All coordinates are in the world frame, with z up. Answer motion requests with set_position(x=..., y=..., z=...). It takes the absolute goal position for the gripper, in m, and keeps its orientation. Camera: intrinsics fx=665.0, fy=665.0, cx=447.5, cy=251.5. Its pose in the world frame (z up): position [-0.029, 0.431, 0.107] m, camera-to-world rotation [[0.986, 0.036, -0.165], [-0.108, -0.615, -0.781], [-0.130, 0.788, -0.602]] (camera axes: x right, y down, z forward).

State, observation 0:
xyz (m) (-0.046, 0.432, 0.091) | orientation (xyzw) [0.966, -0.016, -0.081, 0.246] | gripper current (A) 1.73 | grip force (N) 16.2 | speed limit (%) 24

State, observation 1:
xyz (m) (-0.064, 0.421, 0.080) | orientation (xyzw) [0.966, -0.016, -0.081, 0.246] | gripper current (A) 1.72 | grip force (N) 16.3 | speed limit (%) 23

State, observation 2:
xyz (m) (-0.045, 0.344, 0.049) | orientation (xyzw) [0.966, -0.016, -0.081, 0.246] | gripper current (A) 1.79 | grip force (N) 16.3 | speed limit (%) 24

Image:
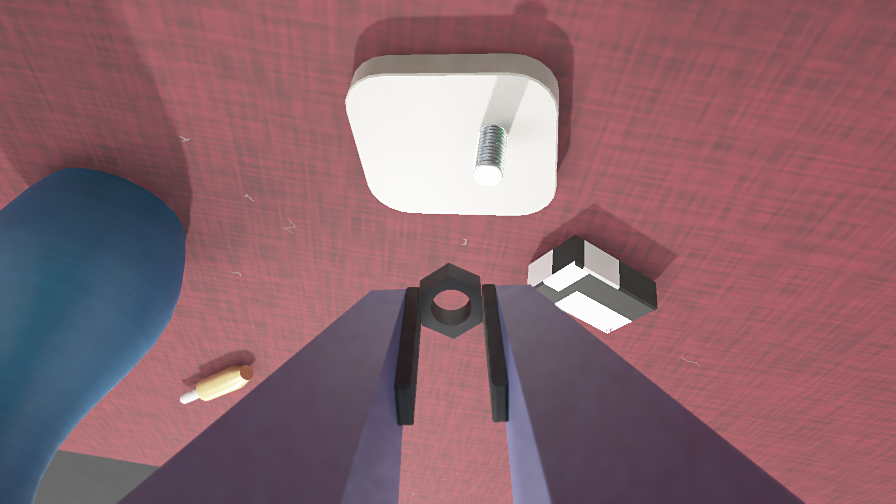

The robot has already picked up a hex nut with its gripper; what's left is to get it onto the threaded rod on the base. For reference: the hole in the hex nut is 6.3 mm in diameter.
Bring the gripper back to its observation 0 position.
set_position(x=-0.046, y=0.432, z=0.091)
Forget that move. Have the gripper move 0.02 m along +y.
set_position(x=-0.045, y=0.364, z=0.049)
